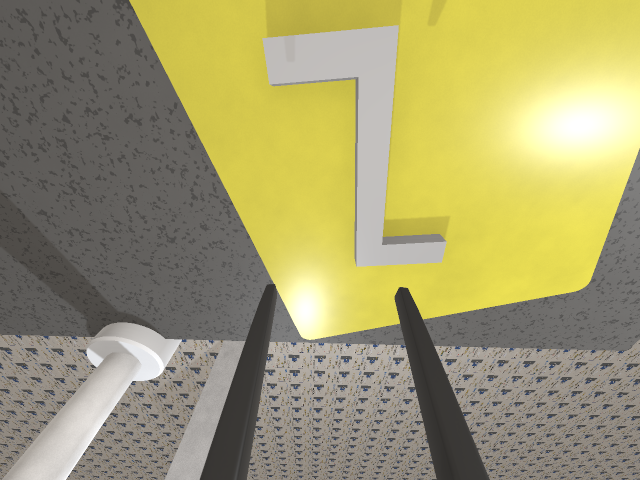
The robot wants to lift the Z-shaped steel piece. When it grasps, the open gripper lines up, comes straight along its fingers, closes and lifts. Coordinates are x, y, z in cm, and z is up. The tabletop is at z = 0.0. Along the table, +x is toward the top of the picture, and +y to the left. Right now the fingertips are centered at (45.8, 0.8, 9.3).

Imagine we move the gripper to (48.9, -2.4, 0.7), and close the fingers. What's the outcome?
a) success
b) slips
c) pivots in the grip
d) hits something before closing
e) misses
a

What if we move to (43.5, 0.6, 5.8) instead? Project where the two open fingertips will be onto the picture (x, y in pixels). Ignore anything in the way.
(290, 280) and (380, 282)

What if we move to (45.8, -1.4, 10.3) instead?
(317, 303) and (446, 306)

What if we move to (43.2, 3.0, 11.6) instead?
(231, 357) and (358, 360)

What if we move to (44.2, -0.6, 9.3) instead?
(303, 310) and (416, 313)

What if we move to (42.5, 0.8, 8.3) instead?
(283, 317) and (384, 319)

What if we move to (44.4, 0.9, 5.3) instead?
(286, 266) and (376, 268)

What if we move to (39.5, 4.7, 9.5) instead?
(227, 361) and (325, 364)

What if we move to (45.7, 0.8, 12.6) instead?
(262, 344) and (418, 348)
